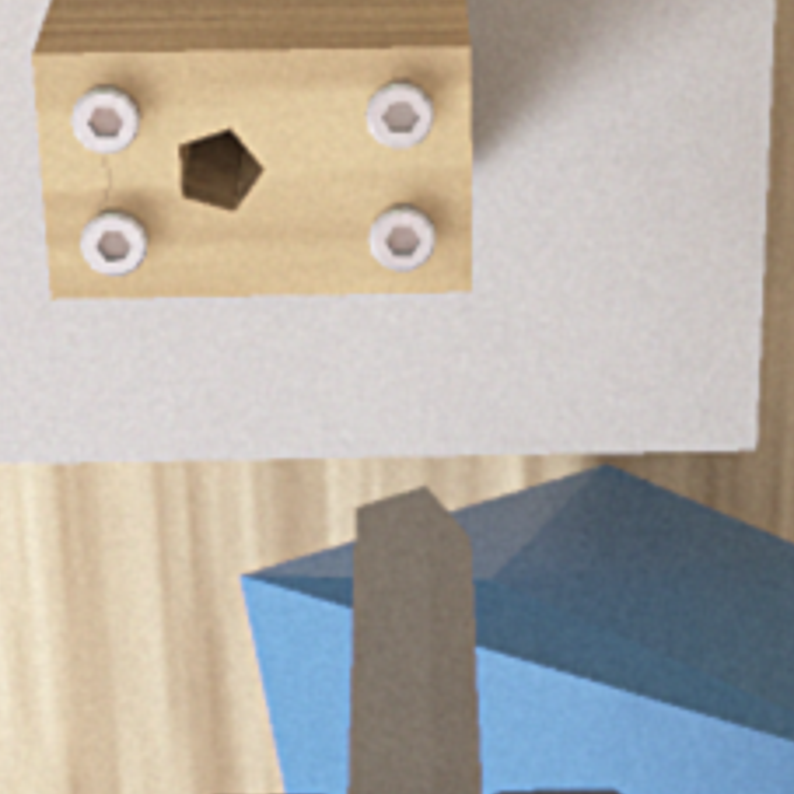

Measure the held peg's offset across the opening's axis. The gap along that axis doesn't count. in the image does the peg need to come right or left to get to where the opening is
left
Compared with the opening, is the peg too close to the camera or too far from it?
Too close
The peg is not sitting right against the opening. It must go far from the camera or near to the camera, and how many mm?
Far from the camera, by 4.1 mm.
